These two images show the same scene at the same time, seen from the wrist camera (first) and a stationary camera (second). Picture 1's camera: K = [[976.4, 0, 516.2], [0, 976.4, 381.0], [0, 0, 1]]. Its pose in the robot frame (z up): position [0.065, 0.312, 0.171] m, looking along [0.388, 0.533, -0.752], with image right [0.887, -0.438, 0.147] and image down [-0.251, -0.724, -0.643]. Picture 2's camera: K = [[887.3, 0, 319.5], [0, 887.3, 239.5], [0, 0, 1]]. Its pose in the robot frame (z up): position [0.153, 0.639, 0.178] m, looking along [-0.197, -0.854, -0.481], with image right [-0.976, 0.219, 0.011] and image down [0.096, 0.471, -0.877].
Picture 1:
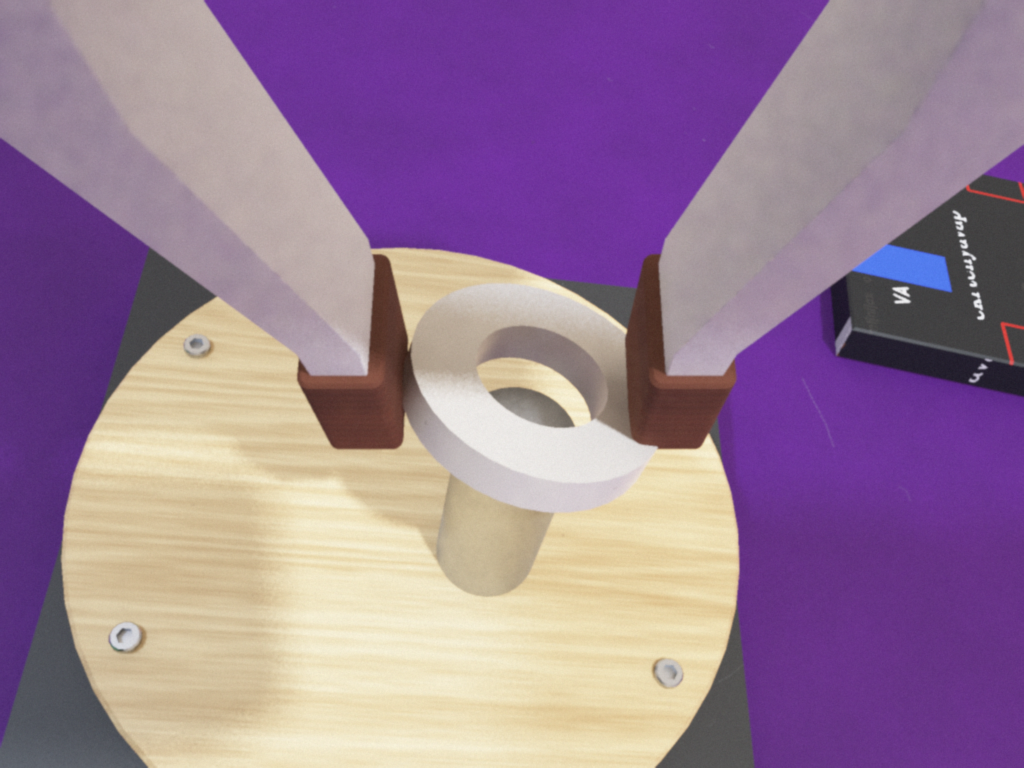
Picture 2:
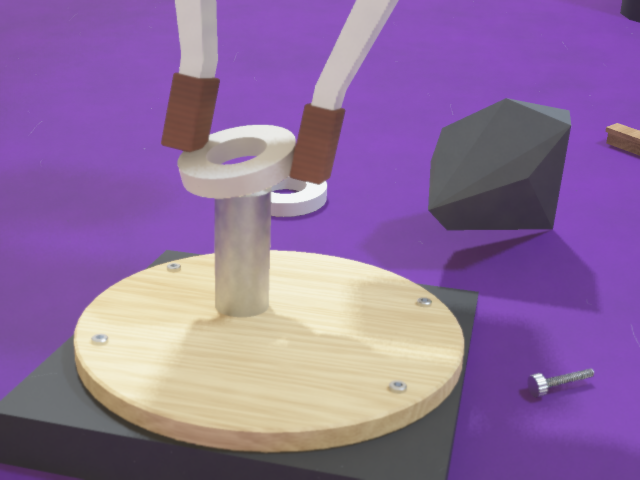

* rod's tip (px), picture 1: (519, 438)
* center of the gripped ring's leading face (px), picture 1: (527, 406)
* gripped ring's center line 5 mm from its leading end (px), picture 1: (538, 383)
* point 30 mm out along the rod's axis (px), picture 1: (555, 319)
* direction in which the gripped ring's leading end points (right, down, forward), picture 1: [-0.30, 0.67, 0.67]
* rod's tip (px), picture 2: (243, 187)
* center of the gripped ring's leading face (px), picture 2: (241, 169)
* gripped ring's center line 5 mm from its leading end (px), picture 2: (237, 155)
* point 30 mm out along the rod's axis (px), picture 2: (244, 95)
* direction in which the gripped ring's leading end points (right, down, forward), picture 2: [0.16, 0.85, 0.50]
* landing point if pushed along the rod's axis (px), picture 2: (240, 189)
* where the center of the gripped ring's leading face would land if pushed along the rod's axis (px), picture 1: (520, 429)
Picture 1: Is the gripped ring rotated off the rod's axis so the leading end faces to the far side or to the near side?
near side
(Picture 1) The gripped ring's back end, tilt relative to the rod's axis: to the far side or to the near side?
far side
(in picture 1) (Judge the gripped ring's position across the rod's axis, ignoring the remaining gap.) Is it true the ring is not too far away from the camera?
No
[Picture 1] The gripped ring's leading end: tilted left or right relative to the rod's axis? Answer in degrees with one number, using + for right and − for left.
-6
